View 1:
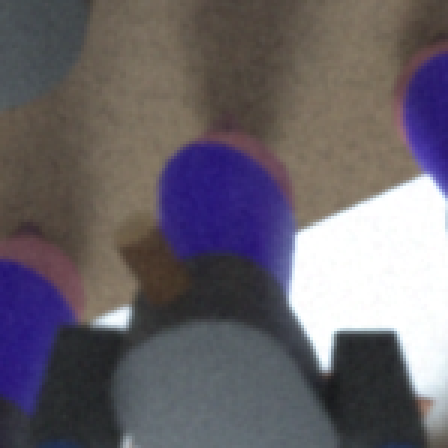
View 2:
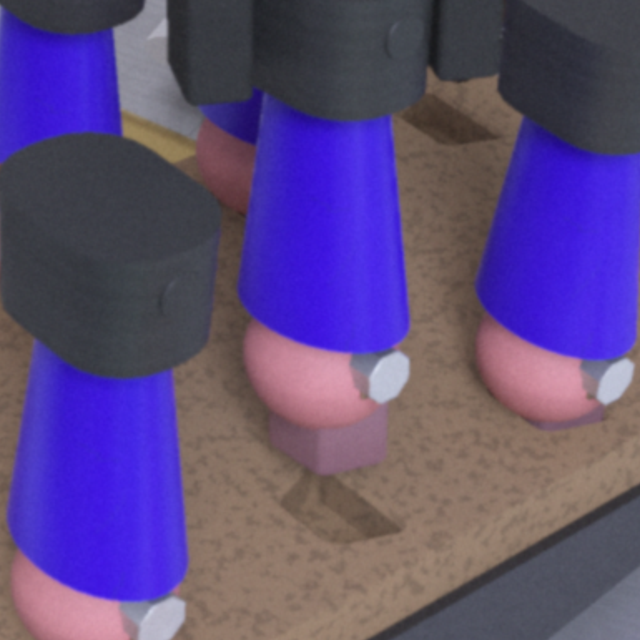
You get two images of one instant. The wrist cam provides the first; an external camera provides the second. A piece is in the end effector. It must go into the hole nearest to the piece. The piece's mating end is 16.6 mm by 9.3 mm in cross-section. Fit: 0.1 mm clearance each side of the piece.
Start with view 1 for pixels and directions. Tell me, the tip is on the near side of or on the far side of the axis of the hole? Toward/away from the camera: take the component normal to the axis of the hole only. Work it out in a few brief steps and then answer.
View 1: tip at (228, 163), hole at (230, 183)
View 2: tip at (319, 446), hole at (333, 505)
Let g be the gap along the axis, d the offset away from view 1's camera, and s the offset to the right in view 1
s ≈ -0.1 mm
In view 1 it looks -3.3 mm out along the axis: 0.47 g + 0.88 d = -3.3
In view 2 it looks 7.5 mm out along the axis: 0.76 g - 0.6 d + 0.25 s = 7.5
Solving: g = 4.9 mm, d = -6.4 mm
Final answer: Near side
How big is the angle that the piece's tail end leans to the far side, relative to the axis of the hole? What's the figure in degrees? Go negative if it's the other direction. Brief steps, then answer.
If it were straight, the piece would be seen about 27° from end-on
It's seen about 22° from end-on
Its tail end leans 27 - 22 = 5° to the near side, so its tip points to the far side
Final answer: -5
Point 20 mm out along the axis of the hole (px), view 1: (235, 246)
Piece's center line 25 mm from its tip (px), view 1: (227, 232)
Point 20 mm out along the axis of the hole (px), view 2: (345, 383)
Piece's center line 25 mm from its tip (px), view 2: (323, 283)
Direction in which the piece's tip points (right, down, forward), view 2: [-0.06, 0.85, 0.53]
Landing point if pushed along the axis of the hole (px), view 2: (316, 475)
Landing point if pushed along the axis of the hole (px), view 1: (227, 149)
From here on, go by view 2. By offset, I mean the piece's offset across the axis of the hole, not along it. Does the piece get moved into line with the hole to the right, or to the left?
right
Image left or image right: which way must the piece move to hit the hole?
Image right
